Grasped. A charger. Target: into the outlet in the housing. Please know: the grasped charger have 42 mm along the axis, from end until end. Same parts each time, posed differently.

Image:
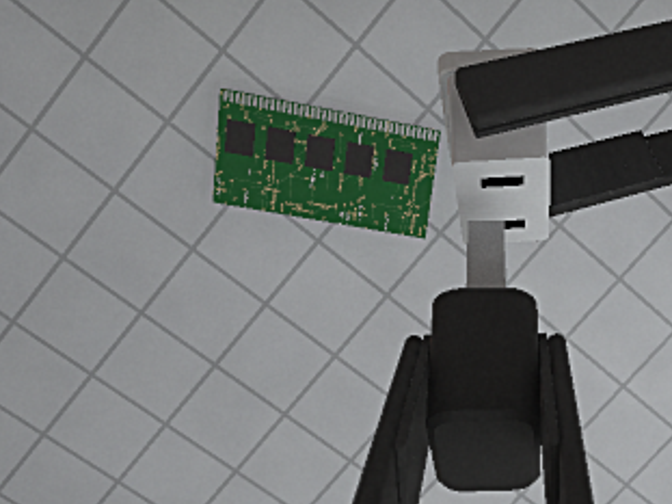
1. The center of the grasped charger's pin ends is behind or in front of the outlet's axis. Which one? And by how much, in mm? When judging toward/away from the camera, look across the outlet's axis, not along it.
behind, 3.5 mm
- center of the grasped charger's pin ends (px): (487, 246)
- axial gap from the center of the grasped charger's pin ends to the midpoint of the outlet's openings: 6.5 mm

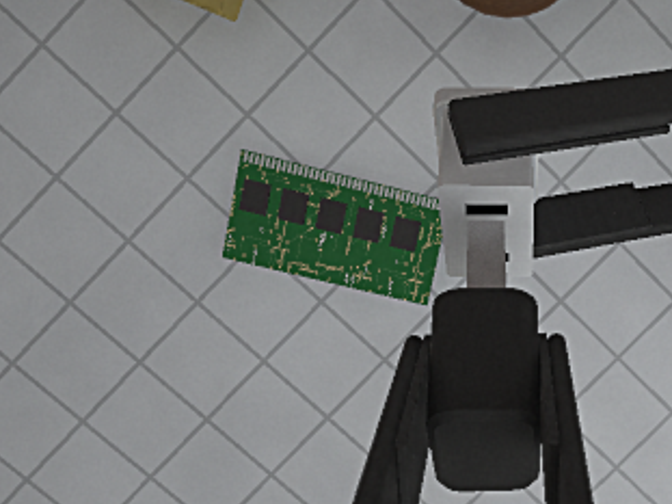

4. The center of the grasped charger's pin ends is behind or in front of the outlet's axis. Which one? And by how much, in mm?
0.0 mm
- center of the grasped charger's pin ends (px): (487, 246)
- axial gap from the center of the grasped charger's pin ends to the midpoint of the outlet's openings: 3.0 mm

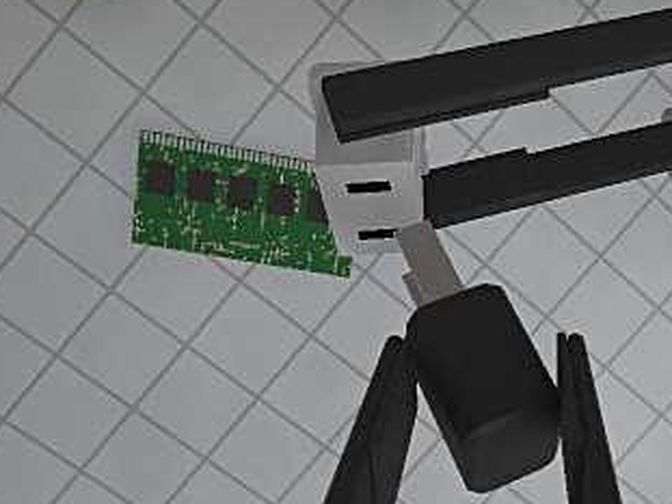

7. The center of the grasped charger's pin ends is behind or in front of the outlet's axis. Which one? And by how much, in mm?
in front, 1.5 mm
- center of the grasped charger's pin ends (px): (414, 249)
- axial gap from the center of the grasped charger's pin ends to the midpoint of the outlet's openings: 9.9 mm

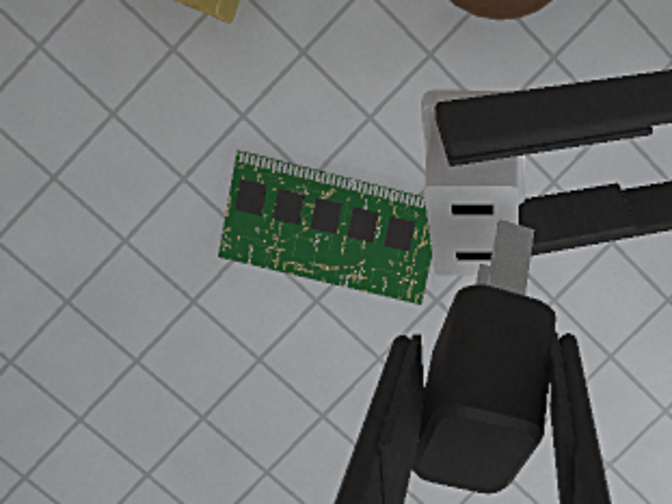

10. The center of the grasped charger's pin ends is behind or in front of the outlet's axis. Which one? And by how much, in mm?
in front, 2.5 mm
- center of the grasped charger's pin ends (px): (505, 248)
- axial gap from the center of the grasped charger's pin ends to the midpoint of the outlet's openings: 5.5 mm

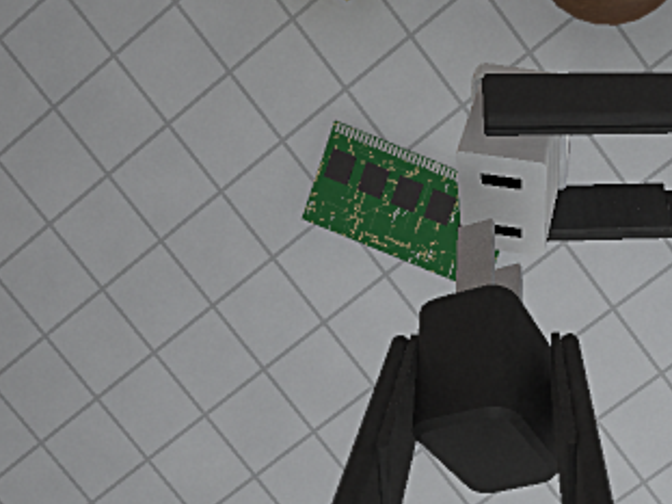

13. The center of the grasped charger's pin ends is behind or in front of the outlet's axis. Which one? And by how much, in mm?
in front, 0.5 mm
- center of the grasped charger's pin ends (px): (491, 246)
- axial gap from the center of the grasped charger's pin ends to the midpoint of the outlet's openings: 10.7 mm

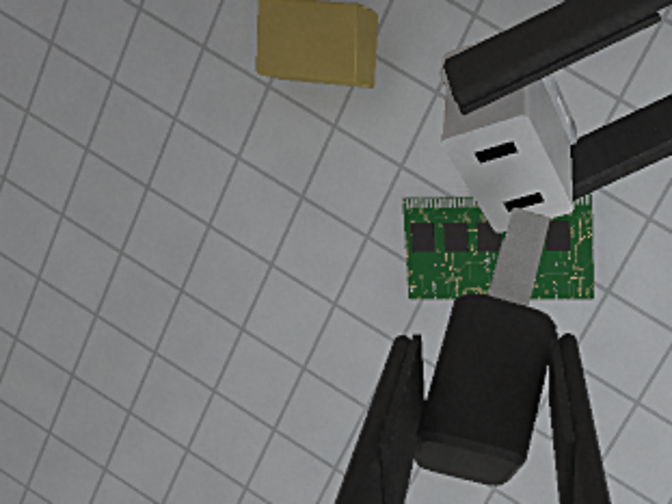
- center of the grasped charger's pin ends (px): (525, 229)
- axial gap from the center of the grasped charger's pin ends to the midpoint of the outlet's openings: 13.3 mm
